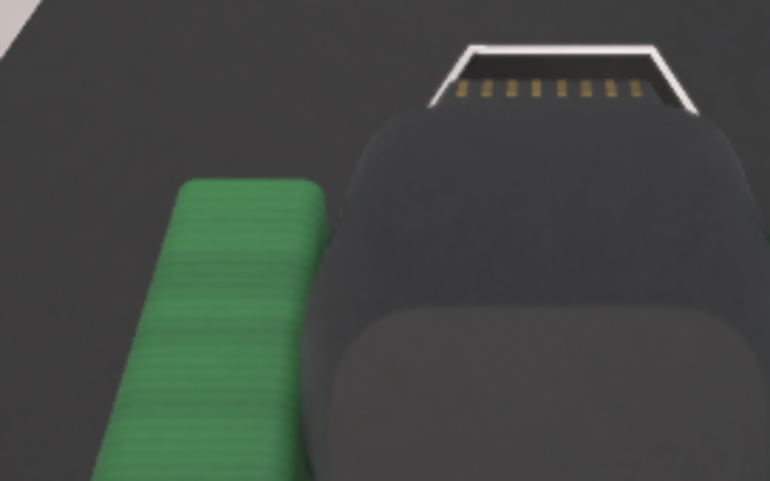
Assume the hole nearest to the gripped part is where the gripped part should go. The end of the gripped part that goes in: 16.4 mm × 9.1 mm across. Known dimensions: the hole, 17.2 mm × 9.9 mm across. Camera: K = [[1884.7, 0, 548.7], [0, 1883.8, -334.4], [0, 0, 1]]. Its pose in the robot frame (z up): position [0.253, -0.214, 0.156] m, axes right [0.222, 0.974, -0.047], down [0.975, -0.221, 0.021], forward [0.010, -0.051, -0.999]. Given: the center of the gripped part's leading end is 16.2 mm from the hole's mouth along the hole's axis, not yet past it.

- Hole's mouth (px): (561, 128)
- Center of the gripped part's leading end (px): (549, 158)
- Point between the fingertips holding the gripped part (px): (549, 274)
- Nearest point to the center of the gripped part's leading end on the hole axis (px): (549, 158)
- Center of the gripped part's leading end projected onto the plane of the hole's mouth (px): (560, 128)
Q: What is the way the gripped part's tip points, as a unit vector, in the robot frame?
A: [0.00, -0.05, -1.00]
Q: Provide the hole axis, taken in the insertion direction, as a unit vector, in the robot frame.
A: [0.15, -0.03, -0.99]
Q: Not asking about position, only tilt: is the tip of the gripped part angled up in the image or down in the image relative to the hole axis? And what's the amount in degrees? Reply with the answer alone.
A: 8 deg up
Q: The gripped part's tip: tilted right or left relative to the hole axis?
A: Left
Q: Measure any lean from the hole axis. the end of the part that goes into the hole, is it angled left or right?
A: left
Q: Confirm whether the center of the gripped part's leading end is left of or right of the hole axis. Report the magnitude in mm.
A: 0.0 mm
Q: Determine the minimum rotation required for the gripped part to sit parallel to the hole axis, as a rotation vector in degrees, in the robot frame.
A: [1, -9, 0]
